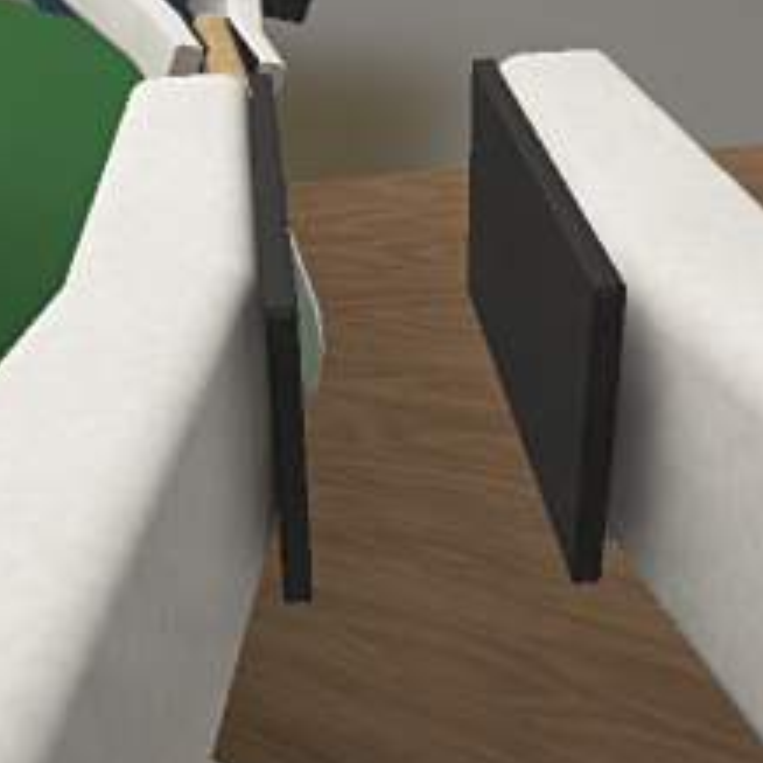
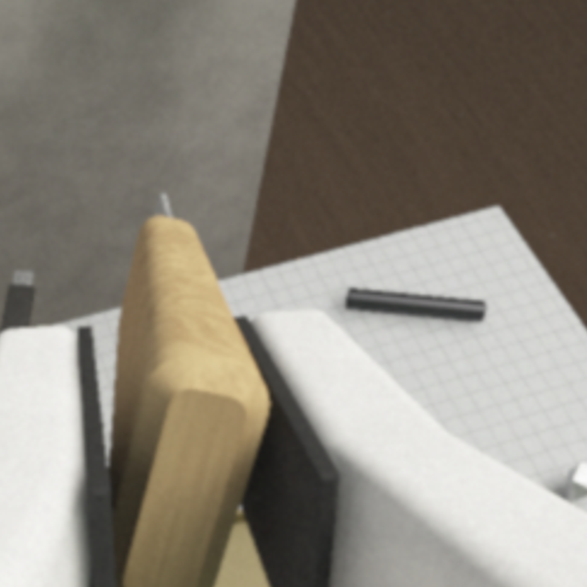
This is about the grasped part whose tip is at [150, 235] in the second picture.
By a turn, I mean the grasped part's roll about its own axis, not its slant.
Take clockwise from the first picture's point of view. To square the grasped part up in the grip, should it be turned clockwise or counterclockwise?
Clockwise
